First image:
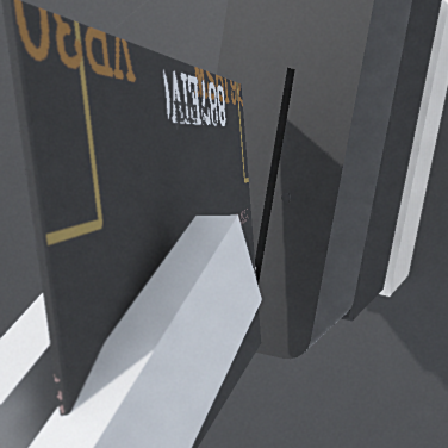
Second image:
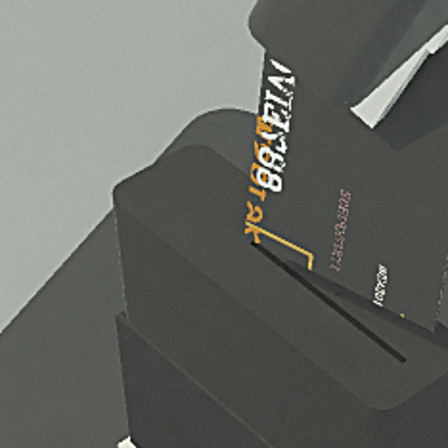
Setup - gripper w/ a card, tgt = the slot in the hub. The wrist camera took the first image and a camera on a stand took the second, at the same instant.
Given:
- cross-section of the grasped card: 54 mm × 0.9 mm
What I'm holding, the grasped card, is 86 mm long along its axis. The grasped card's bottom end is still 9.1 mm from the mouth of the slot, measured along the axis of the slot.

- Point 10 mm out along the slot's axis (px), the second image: [325, 269]
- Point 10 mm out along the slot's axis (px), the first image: [252, 196]

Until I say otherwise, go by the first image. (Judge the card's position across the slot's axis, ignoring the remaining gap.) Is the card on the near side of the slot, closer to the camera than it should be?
No
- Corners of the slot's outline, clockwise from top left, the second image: [251, 244], [256, 241], [405, 358], [400, 362]

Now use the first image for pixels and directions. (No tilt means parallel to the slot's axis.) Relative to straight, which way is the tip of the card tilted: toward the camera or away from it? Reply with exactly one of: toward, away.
away

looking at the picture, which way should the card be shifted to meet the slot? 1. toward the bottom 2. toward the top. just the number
2

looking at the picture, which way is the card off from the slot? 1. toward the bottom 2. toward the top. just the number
1

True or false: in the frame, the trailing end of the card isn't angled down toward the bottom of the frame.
False

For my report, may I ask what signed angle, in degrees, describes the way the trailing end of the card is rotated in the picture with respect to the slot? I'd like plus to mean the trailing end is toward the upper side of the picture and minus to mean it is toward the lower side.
-3°
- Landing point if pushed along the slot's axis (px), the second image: [339, 311]
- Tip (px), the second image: [338, 283]
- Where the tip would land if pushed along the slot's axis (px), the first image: [265, 214]
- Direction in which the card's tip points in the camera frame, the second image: [-0.16, 0.83, 0.53]

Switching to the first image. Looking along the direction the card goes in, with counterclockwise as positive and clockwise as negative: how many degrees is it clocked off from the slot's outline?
13°

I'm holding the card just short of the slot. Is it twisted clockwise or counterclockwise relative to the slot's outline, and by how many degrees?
Counterclockwise, 13 degrees.
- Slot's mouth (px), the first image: [270, 193]
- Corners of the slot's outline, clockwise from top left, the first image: [286, 70], [294, 72], [254, 310], [246, 308]
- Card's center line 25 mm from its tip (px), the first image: [221, 234]
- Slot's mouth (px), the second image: [326, 300]
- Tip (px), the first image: [249, 218]

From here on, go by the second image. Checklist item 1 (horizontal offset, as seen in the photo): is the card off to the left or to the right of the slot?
Right

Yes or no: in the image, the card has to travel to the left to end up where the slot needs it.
Yes

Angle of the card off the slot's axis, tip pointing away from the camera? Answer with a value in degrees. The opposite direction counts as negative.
-7

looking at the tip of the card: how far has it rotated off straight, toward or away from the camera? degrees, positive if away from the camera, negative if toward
-7°
